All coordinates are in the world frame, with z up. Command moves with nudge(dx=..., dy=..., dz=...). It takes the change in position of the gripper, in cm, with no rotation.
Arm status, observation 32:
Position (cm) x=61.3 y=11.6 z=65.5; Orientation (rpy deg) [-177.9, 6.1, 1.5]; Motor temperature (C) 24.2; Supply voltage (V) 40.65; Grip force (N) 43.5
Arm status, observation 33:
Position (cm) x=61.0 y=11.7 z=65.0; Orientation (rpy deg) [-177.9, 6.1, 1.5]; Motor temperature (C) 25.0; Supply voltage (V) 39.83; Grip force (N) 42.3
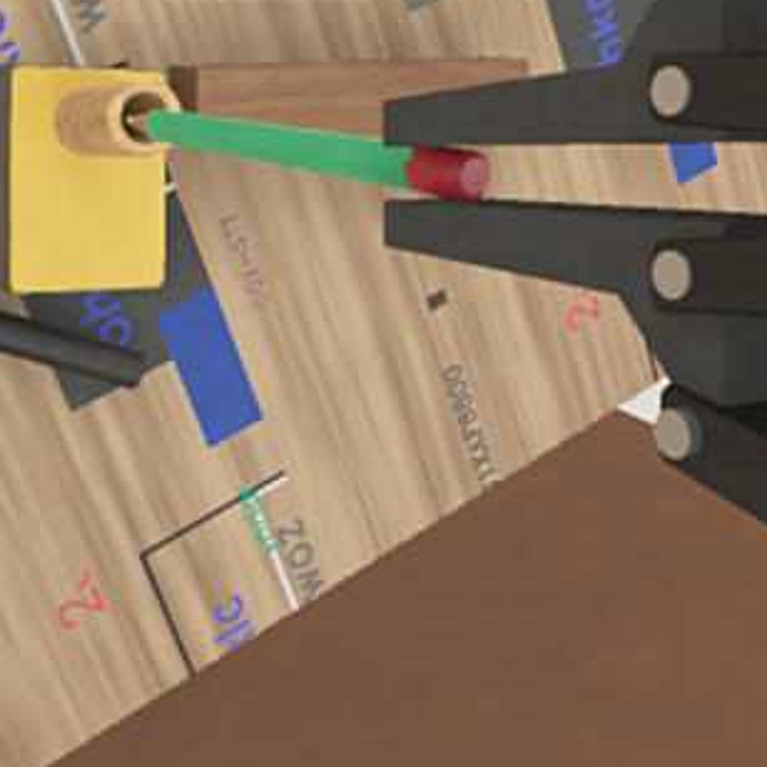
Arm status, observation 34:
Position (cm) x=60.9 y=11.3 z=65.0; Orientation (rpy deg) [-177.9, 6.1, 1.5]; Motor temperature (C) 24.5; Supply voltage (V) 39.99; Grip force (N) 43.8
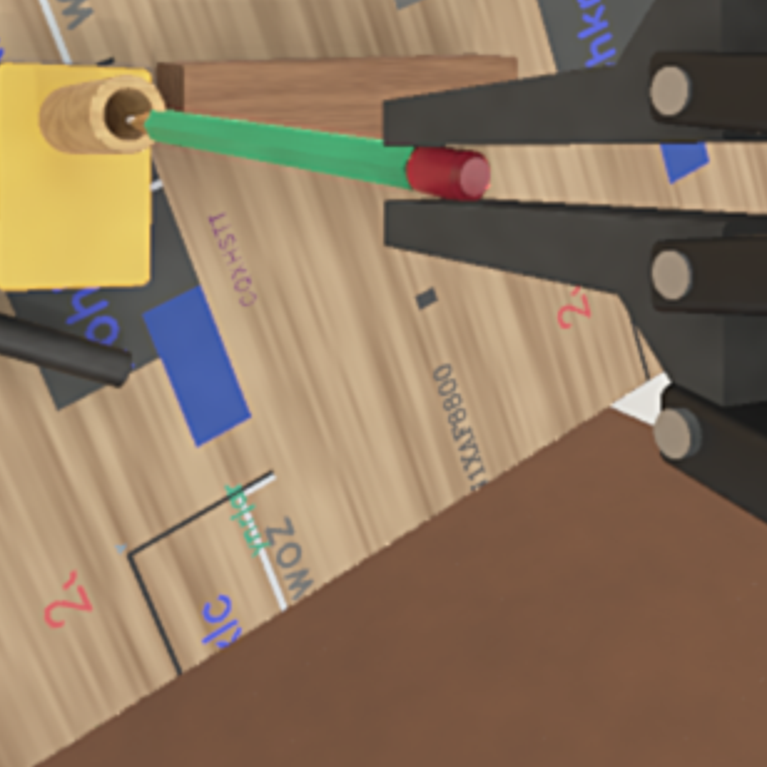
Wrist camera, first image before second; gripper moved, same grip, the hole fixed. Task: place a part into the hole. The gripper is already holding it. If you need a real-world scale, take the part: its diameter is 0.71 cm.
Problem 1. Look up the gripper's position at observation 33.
x=61.0 y=11.7 z=65.0
